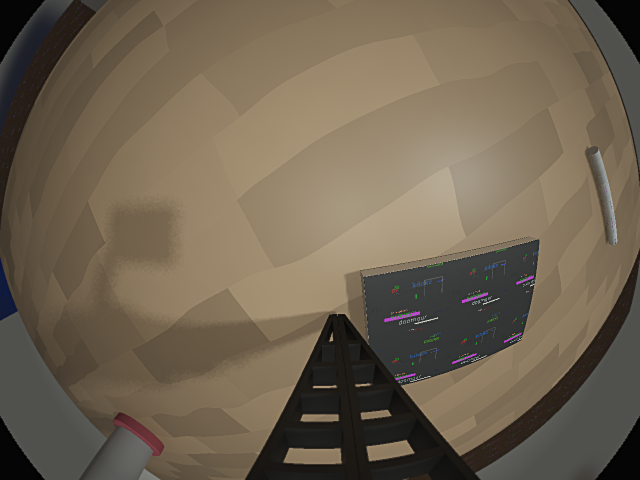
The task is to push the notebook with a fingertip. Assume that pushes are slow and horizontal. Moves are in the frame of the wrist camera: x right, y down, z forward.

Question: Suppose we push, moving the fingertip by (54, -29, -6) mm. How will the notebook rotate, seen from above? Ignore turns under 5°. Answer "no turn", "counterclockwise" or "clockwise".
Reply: clockwise

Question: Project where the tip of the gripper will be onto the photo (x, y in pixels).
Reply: (430, 269)

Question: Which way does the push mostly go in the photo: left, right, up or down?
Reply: right
